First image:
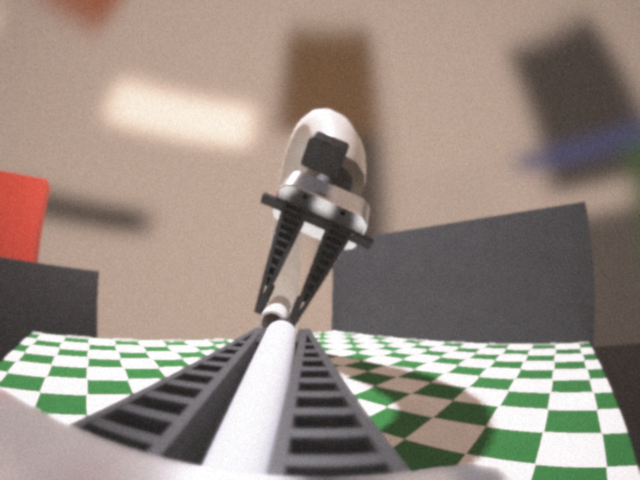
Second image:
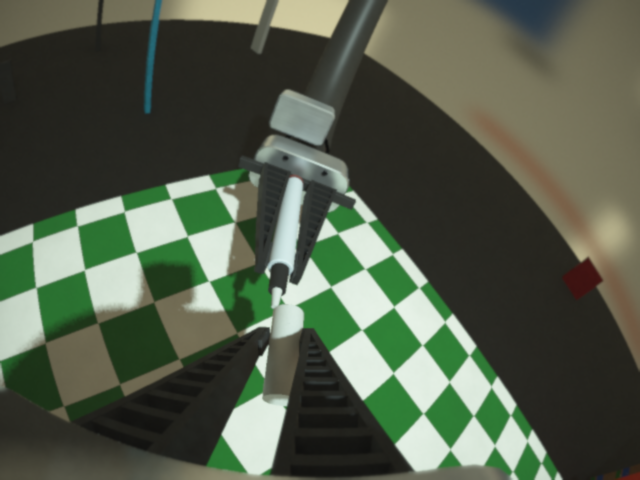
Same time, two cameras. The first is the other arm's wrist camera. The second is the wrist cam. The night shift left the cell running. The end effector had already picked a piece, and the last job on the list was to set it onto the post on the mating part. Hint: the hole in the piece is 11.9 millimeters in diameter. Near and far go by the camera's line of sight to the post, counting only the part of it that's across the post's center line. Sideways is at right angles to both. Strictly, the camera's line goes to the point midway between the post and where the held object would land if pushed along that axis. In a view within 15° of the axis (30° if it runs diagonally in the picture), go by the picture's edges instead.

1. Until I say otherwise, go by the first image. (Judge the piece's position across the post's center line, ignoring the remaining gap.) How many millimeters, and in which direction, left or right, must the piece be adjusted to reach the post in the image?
6 mm, right
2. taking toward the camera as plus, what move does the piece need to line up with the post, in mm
+4 mm
